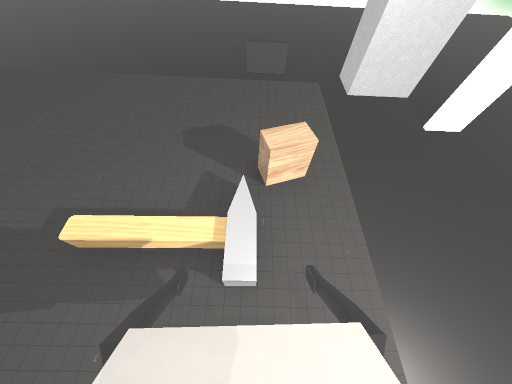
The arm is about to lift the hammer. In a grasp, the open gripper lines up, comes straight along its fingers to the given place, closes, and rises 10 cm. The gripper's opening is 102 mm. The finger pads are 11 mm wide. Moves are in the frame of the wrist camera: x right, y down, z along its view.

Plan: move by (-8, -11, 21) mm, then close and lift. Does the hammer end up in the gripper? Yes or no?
Yes

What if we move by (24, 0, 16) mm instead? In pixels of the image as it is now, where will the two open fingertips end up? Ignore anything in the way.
(219, 265) and (326, 264)

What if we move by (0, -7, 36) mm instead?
(200, 251) and (296, 250)
